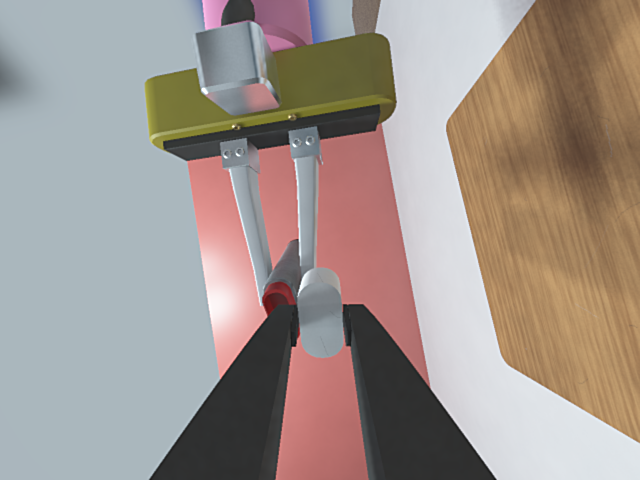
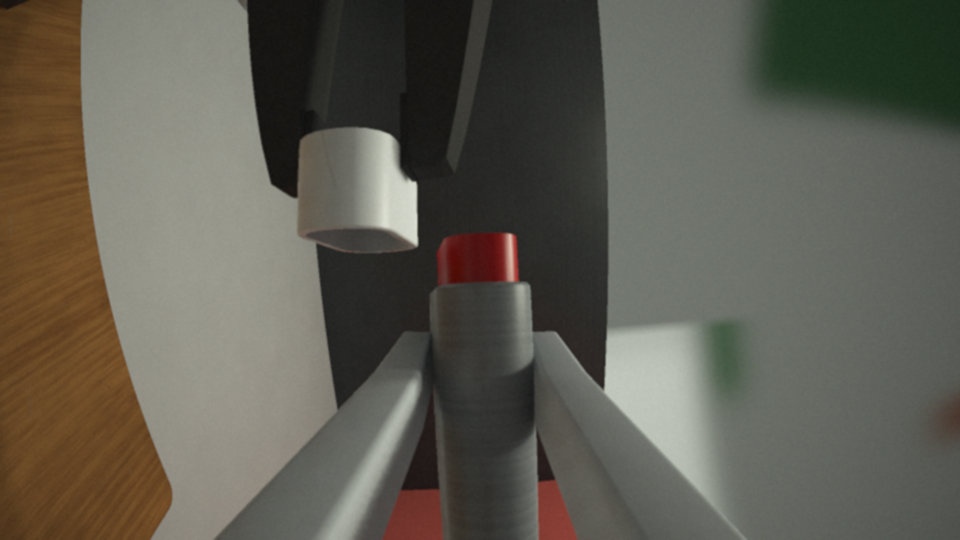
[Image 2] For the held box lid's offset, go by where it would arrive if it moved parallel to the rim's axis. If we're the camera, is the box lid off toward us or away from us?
toward us

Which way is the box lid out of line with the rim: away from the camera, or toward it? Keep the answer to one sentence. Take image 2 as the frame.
It is out of line toward the camera.

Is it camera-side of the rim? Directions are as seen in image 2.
Yes.

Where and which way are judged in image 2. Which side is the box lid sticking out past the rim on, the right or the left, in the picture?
left

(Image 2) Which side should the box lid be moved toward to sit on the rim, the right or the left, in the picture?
right

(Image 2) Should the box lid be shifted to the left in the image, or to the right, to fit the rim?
It should be shifted to the right.
